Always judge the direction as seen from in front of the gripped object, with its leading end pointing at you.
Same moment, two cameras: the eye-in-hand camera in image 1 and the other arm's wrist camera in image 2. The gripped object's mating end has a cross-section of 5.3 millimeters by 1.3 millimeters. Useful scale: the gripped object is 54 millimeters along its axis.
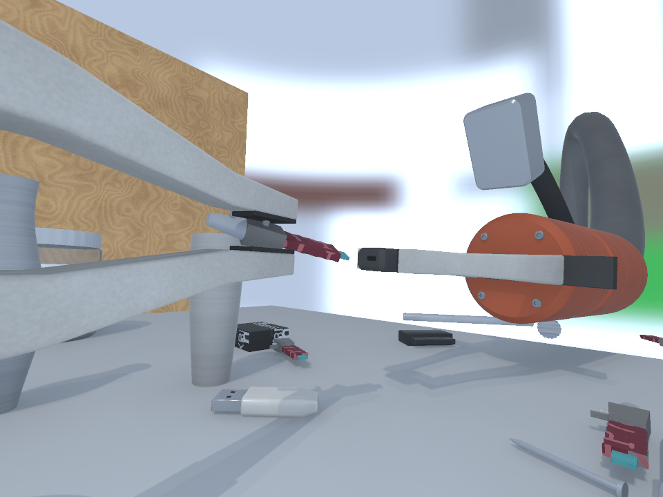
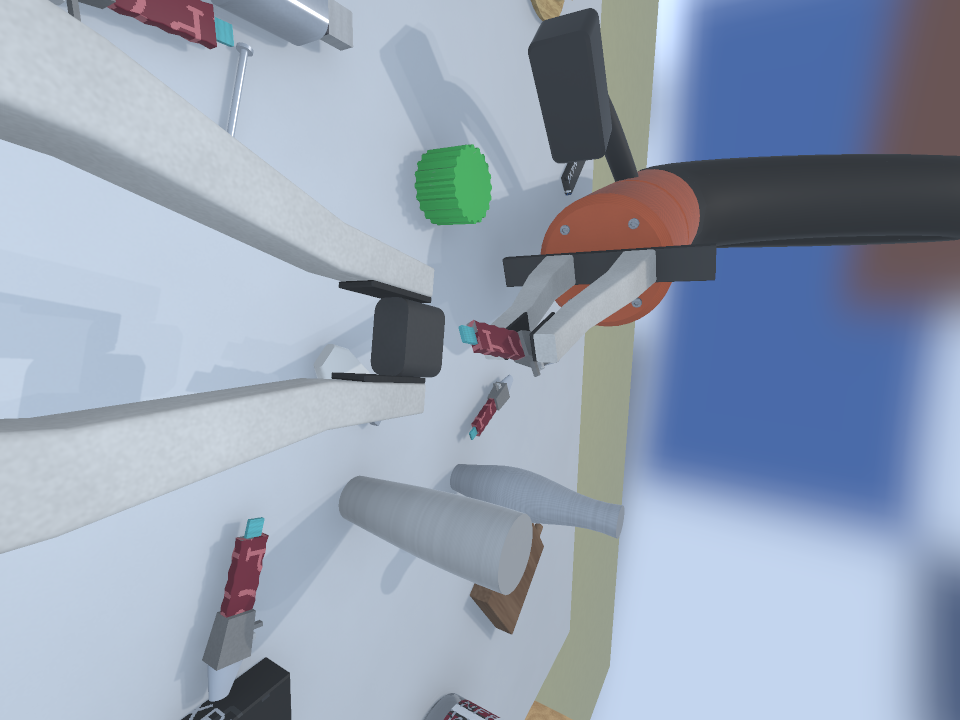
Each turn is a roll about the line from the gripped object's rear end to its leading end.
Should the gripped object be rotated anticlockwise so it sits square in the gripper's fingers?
No
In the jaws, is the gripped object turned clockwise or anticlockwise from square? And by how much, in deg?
Anticlockwise, 25°
